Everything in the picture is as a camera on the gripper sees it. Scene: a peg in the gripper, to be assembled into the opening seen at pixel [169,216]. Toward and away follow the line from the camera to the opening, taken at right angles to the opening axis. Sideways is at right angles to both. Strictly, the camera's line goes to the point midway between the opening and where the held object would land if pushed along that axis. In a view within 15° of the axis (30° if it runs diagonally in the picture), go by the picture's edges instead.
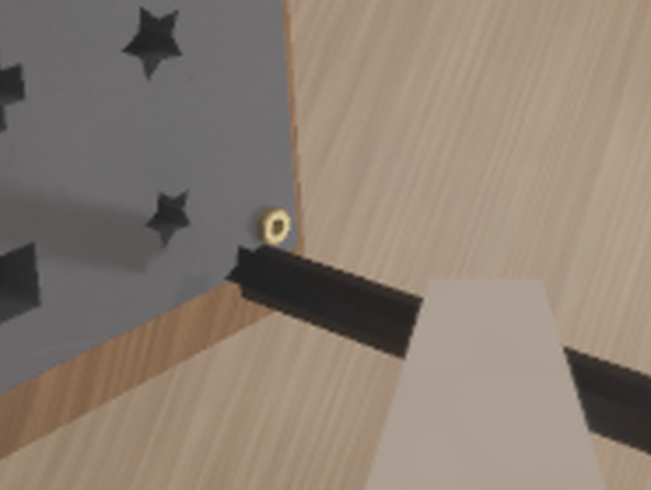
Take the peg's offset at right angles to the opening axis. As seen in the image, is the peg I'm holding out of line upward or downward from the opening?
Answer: downward
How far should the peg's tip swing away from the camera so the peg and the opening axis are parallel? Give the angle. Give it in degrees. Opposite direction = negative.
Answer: -2
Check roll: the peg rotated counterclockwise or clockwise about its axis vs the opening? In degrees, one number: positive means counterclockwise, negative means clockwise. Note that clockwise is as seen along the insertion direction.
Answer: 0
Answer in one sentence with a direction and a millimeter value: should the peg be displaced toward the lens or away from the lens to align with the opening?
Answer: It should be displaced 9.1 mm toward the lens.
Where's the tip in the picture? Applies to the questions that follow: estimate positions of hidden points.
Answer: (247, 268)
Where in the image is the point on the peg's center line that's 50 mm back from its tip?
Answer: (548, 377)
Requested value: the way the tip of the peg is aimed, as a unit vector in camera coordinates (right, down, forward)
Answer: [-0.77, -0.10, 0.64]
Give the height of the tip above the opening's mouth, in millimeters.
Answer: 7.9 mm
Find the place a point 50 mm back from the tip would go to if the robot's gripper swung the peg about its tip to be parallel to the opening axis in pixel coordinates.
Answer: (556, 384)
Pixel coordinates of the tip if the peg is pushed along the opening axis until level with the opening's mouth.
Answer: (207, 253)
